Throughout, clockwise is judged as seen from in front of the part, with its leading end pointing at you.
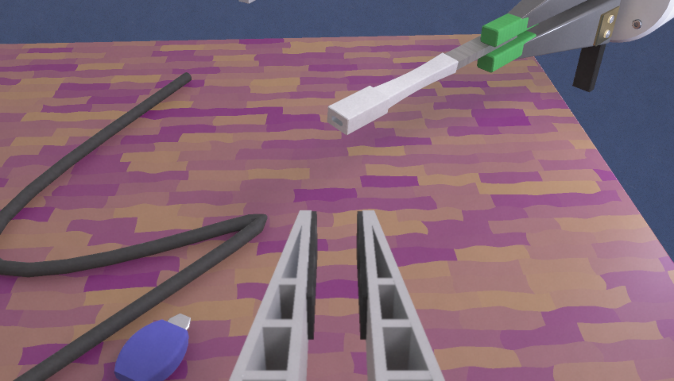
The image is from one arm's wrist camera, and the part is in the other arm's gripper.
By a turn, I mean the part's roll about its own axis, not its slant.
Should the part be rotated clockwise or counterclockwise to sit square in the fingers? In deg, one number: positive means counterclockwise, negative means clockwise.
6
